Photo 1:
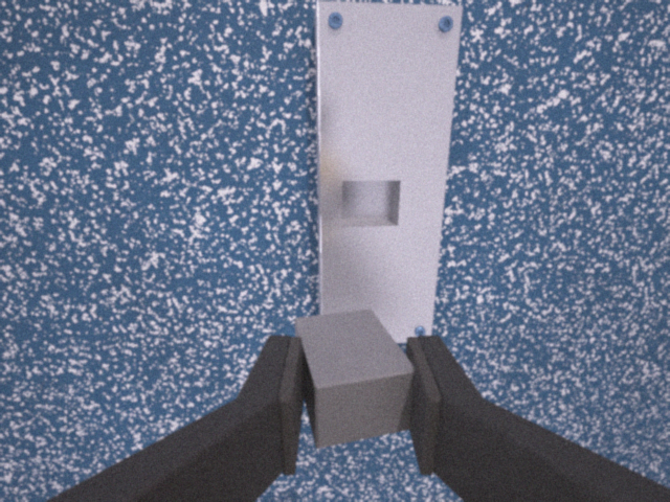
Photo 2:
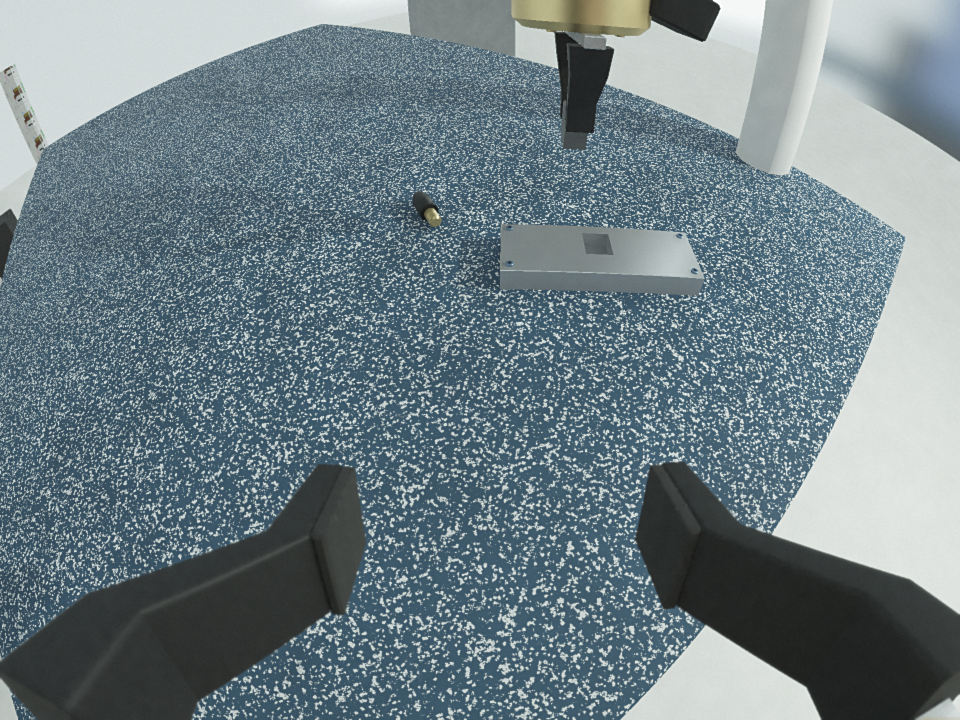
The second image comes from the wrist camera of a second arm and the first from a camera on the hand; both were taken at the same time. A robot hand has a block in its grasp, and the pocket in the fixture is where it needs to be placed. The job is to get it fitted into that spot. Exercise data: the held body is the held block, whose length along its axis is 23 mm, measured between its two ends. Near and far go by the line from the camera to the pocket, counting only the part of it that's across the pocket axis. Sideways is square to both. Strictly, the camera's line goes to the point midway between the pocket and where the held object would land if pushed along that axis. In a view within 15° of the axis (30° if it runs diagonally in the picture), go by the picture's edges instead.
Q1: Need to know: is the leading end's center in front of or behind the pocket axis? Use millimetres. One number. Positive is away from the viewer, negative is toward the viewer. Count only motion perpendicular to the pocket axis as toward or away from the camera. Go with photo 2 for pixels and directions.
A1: 16

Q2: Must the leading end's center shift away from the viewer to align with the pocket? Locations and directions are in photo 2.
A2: No

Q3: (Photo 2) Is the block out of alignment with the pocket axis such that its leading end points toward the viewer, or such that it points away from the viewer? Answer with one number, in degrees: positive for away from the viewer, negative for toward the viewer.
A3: 8

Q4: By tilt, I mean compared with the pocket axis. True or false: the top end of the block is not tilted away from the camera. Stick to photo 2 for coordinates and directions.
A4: True
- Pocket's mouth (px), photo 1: (371, 204)
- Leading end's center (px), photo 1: (333, 338)
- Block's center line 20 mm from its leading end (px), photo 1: (361, 398)
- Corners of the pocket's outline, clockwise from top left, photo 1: (342, 181), (400, 180), (398, 225), (341, 227)
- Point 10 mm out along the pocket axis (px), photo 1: (376, 209)
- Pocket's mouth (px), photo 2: (597, 243)
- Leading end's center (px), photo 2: (572, 141)
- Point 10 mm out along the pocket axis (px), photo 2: (599, 230)
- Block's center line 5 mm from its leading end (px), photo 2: (573, 134)
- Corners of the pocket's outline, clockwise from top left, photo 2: (581, 233), (608, 234), (613, 255), (586, 253)
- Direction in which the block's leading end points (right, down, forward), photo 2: [0.03, 0.52, 0.86]
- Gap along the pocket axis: 59 mm
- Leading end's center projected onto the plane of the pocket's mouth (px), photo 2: (564, 224)
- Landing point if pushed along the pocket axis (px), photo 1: (317, 253)
